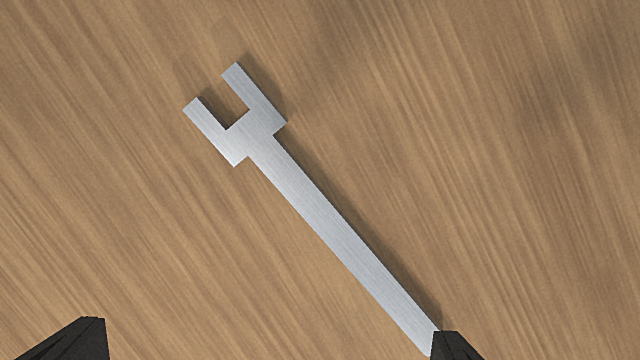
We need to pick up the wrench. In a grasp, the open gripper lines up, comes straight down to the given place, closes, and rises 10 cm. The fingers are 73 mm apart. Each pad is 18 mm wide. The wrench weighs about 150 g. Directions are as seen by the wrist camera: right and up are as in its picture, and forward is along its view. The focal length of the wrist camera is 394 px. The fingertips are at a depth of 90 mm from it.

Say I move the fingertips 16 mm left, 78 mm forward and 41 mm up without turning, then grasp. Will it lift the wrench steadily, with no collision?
Yes.
